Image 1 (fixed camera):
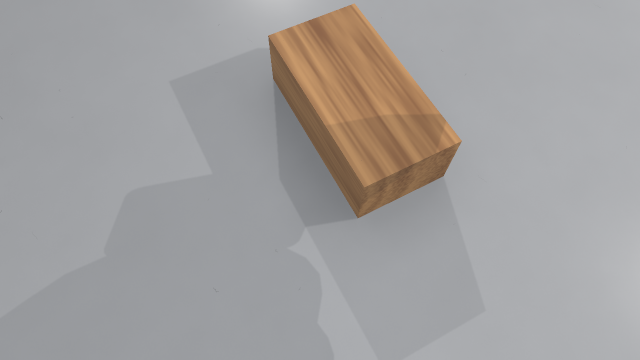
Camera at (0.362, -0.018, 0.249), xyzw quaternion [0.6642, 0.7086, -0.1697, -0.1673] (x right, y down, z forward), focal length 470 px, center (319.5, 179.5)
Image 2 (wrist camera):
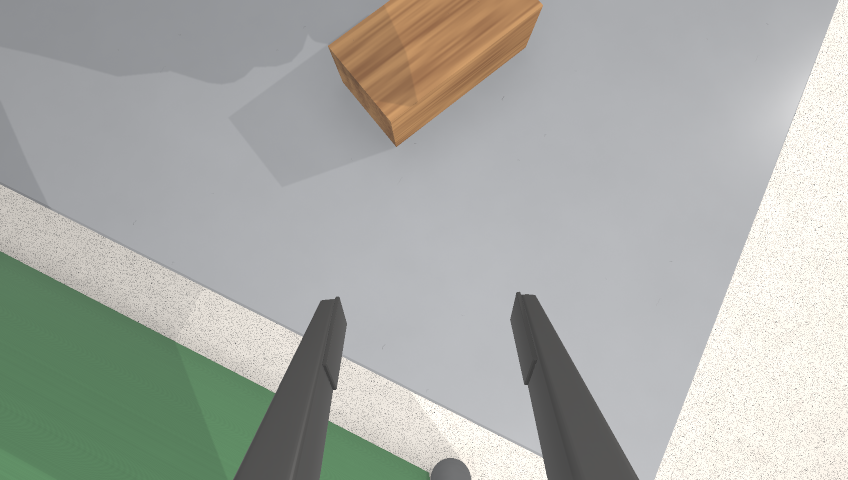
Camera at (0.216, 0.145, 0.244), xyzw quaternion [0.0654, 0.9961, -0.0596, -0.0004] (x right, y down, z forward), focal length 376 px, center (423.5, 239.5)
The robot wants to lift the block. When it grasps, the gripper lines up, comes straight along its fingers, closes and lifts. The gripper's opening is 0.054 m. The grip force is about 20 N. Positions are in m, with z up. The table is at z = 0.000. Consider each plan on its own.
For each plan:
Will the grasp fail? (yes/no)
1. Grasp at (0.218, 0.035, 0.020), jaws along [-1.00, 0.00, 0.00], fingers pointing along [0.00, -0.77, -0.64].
yes
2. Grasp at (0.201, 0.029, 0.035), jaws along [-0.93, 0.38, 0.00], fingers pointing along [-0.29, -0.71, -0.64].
yes
